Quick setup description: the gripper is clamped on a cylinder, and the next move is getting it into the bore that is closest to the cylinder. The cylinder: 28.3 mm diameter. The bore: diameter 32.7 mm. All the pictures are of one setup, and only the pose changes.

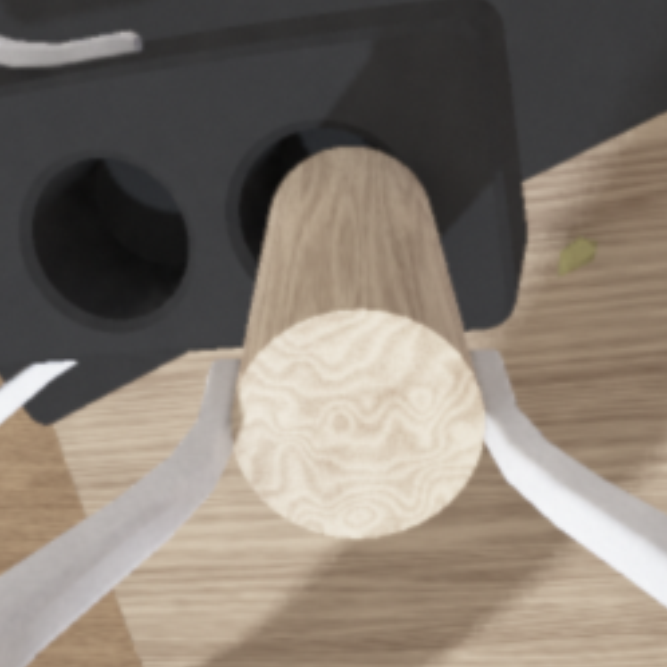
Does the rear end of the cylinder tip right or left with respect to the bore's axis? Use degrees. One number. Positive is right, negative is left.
12
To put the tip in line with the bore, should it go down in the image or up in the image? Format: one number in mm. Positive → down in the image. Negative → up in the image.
0
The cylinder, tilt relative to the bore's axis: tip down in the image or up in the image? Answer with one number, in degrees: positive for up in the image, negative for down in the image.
-1
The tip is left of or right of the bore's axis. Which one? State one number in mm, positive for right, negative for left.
6
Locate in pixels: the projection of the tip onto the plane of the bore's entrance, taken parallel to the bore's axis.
(355, 218)
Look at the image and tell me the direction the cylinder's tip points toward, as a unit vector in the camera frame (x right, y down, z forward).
[-0.04, -0.41, 0.91]

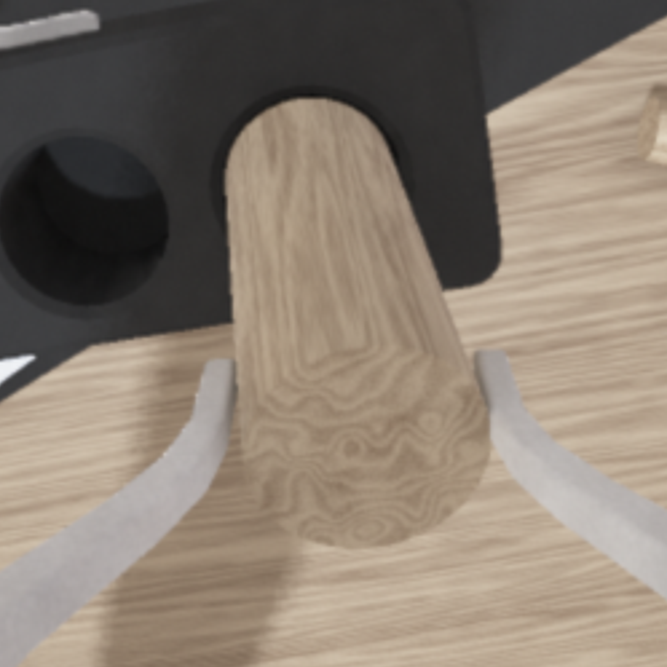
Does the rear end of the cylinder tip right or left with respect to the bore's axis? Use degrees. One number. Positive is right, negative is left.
6
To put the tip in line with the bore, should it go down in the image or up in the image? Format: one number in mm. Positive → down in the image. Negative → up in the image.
4
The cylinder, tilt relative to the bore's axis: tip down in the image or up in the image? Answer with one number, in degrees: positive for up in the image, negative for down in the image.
9
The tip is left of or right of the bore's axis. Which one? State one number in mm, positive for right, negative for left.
0
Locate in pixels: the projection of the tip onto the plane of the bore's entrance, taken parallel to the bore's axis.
(310, 165)
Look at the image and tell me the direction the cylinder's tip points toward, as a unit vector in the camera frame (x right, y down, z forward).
[-0.14, -0.54, 0.83]

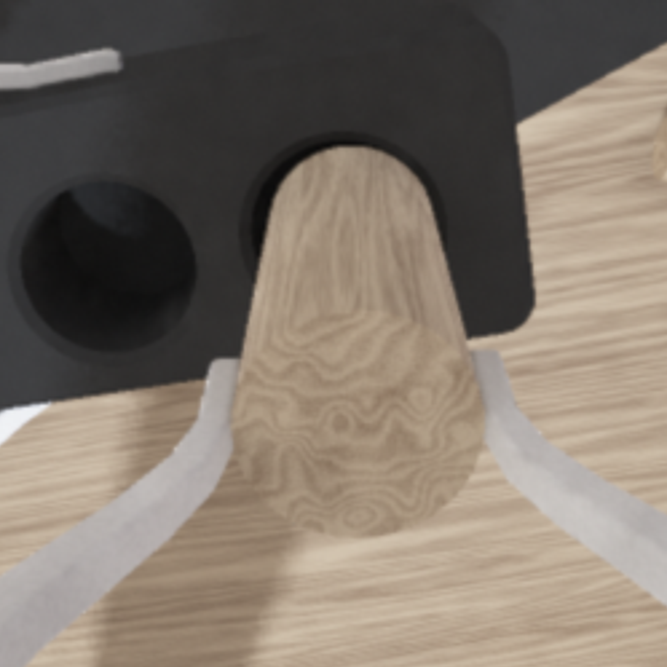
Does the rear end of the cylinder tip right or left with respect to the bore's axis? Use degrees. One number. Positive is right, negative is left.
0
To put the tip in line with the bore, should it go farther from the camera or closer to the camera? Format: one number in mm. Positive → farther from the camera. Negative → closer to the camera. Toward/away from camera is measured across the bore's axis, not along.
2
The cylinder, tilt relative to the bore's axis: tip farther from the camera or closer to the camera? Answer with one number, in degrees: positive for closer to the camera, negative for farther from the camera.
0
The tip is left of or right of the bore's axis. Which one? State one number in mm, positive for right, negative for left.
1
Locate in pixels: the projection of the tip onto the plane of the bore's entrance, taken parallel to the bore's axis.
(351, 224)
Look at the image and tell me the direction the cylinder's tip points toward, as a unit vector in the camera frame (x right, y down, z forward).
[-0.04, -0.41, 0.91]

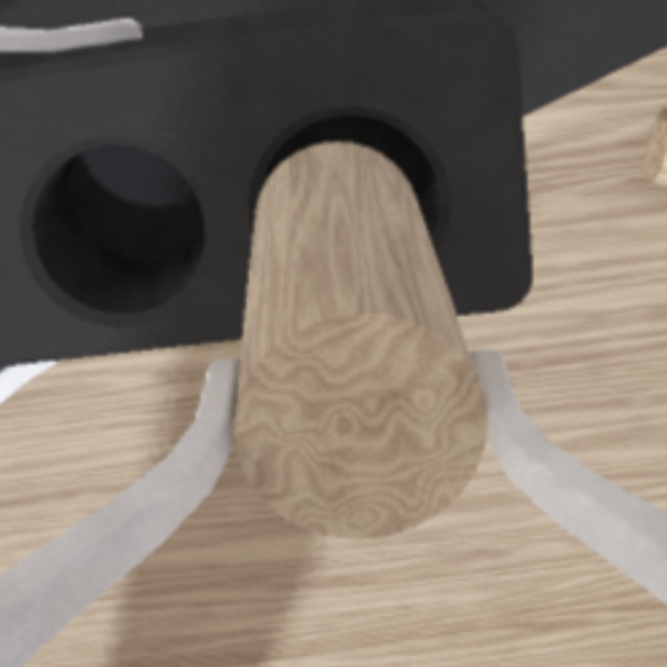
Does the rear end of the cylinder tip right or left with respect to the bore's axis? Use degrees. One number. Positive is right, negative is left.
2
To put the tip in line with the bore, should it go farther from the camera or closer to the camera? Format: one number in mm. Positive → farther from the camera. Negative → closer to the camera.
-1
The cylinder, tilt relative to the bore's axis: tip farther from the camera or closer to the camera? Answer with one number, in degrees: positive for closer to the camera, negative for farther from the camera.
1
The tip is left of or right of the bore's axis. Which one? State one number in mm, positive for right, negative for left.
-2
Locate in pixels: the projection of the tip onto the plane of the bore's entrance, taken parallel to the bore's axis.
(337, 209)
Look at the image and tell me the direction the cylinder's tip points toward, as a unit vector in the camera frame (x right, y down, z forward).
[-0.07, -0.42, 0.90]
